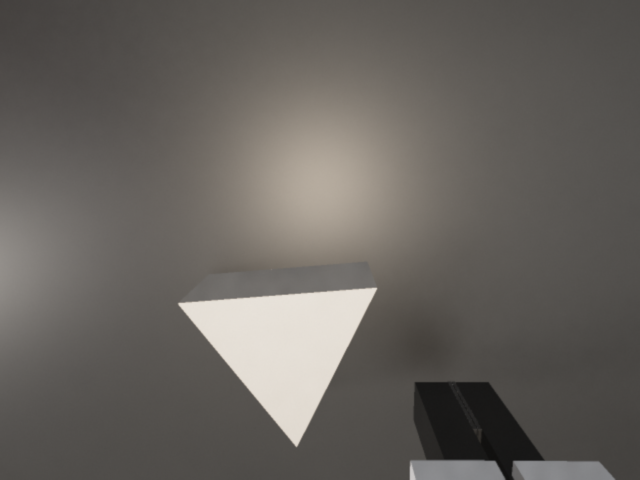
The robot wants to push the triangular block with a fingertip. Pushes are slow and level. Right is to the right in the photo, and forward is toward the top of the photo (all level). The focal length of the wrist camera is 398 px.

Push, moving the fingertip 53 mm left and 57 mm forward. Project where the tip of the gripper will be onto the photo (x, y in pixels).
(316, 258)

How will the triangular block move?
It slides, and turns counterclockwise by about 50° (seen from above).
